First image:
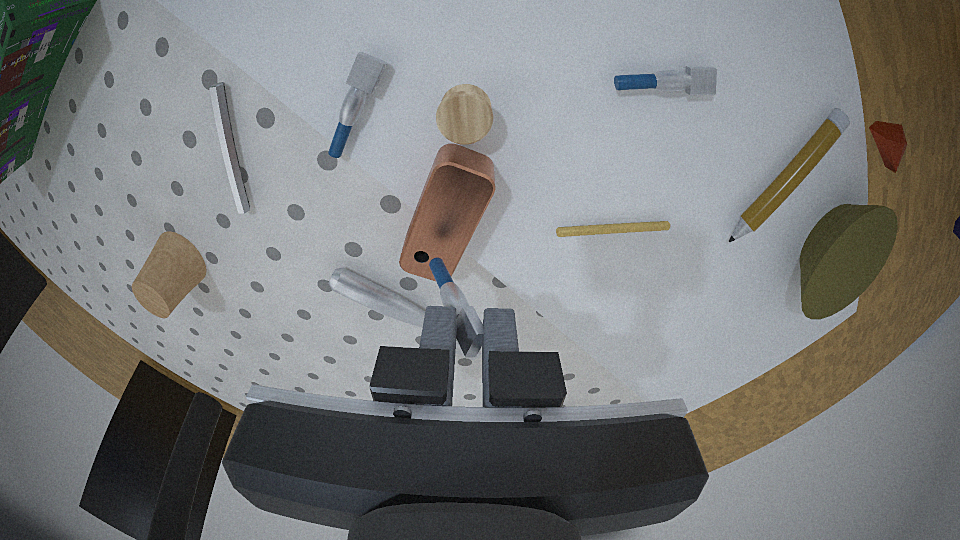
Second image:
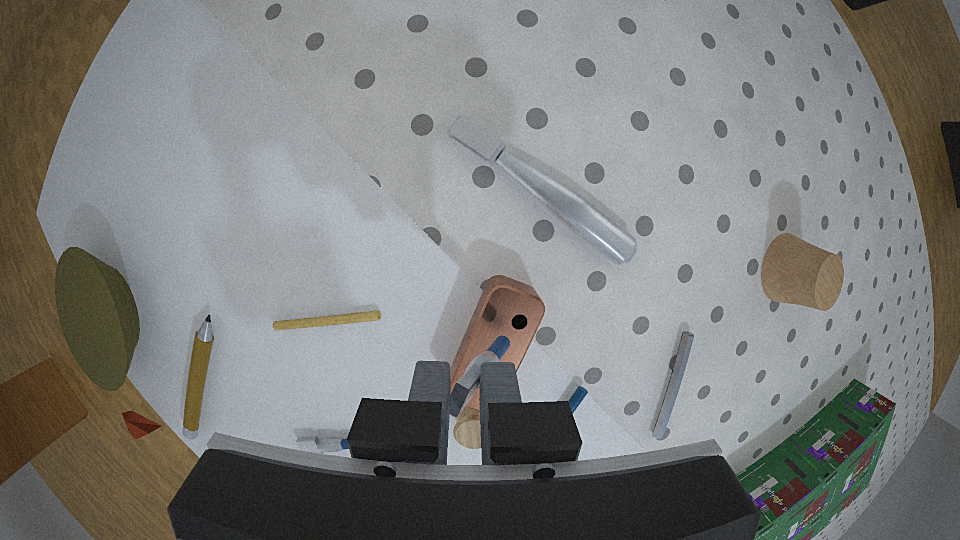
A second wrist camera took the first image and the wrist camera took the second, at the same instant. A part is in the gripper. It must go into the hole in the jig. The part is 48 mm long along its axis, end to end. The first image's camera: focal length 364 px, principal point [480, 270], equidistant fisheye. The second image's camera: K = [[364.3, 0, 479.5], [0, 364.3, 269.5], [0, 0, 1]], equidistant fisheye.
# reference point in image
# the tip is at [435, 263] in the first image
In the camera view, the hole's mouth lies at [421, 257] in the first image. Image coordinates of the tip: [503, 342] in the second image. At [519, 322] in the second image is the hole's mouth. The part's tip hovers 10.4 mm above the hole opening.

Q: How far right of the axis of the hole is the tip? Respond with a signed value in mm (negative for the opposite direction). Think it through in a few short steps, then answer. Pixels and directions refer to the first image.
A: Tip at [435, 263], hole at [421, 257]
Gap along the axis ≈ 10.4 mm
Pushed straight in, it lands at [438, 248]
Its miss has a component of 14.9 px right
Scale that way ≈ 2.13 px/mm
Offset = 14.9 / 2.13 = 7.0 mm
Answer: 7.0
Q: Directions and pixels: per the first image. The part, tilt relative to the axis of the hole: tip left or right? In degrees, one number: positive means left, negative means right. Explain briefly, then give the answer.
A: Tip at [435, 263]
30 mm back along its center line: [458, 310]
If it were straight, that would be at [428, 314]
The difference has a component of 29.0 px right
At about 2.61 px/mm, that's 29.0 / 2.61 = 11.1 mm
Its tail end leans asin(11.1 / 30) = 22° that way, so its tip points left
Answer: 22
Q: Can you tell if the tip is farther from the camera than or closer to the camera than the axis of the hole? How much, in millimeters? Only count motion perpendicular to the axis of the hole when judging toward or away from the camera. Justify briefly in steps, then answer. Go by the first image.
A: The first image: tip at [435, 263], hole at [421, 257]
The second image: tip at [503, 342], hole at [519, 322]
Let g be the gap along the axis, d the offset away from the first image's camera, and s the offset to the right in the first image
s ≈ 7.0 mm
In the first image it looks 1.4 mm out along the axis: 0.65 g + 0.76 d - 0.02 s = 1.4
In the second image it looks 5.5 mm out along the axis: 0.37 g - 0.78 d - 0.51 s = 5.5
Solving: g = 10.3 mm, d = -6.8 mm
Answer: 6.8 mm closer
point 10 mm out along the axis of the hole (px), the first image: [418, 271]
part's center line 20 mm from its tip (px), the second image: [487, 362]
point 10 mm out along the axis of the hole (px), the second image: [522, 330]
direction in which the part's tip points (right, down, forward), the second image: [0.35, -0.20, 0.92]
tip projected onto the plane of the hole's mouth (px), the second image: [500, 333]
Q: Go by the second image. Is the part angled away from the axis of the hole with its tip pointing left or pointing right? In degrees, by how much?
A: 21° right
